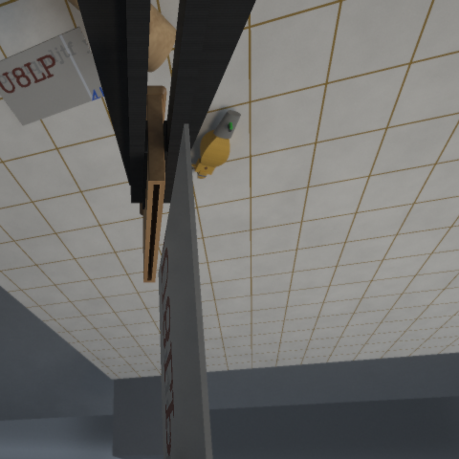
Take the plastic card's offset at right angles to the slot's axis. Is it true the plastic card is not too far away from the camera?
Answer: Yes

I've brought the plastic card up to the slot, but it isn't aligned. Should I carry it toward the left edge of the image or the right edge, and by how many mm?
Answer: The left edge, 5 mm

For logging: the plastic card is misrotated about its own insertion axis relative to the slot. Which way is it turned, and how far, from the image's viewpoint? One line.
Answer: clockwise 2 degrees
